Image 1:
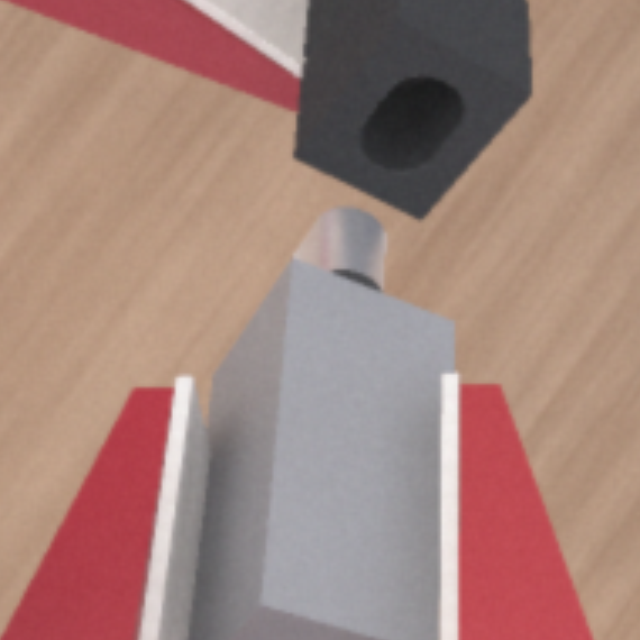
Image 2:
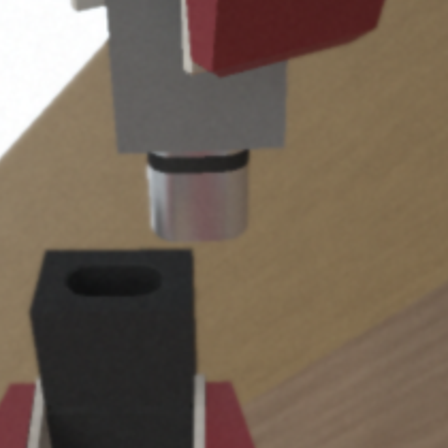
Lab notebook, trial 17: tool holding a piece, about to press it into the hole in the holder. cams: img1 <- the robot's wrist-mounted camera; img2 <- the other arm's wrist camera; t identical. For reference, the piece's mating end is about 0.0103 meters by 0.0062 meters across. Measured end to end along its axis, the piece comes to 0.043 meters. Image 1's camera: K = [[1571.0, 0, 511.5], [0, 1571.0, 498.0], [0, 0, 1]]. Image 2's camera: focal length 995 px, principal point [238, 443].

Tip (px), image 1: [338, 247]
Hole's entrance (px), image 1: [410, 126]
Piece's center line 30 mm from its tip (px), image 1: [319, 529]
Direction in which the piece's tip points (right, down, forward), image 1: [-0.02, -0.80, 0.60]
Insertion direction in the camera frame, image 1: [-0.02, -0.80, 0.60]
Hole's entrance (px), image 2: [114, 278]
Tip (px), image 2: [200, 227]
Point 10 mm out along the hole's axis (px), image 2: [107, 196]
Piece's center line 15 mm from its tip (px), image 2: [196, 88]
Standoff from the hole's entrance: 6.8 mm
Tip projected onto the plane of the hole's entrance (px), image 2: [202, 283]
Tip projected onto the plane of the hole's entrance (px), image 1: [341, 193]
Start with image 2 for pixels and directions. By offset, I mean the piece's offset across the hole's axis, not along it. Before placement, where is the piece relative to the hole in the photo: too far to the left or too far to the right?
It's too far to the right.
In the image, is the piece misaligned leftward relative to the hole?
No
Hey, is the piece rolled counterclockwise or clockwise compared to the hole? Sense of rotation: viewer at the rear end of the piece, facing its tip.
Counterclockwise
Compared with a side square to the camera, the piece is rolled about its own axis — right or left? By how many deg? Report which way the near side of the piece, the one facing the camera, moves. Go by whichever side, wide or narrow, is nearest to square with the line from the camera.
Right, 2.5 degrees
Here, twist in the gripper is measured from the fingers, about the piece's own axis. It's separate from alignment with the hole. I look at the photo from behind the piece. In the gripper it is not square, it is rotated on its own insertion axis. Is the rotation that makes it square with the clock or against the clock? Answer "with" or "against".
against
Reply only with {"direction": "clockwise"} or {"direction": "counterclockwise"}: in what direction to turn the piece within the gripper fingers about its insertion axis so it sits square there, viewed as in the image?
{"direction": "counterclockwise"}
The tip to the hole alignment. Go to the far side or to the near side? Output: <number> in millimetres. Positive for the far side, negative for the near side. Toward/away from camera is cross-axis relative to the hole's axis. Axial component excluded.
1.8
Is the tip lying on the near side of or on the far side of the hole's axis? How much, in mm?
Near side, 1.8 mm
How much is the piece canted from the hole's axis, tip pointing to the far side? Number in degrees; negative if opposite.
0.0
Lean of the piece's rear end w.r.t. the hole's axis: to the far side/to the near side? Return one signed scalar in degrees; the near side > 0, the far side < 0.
0.0
